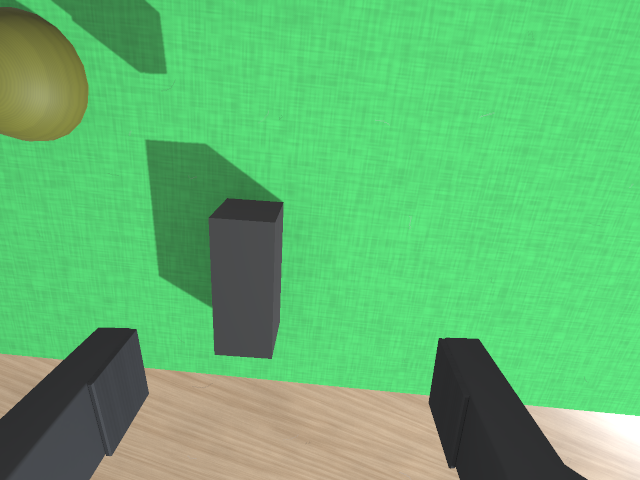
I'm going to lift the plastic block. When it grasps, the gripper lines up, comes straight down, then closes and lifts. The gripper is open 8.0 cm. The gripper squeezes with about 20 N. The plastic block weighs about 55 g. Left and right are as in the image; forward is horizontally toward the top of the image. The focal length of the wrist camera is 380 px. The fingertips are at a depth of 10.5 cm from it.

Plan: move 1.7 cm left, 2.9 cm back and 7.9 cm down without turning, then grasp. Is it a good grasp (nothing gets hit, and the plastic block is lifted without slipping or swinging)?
Yes
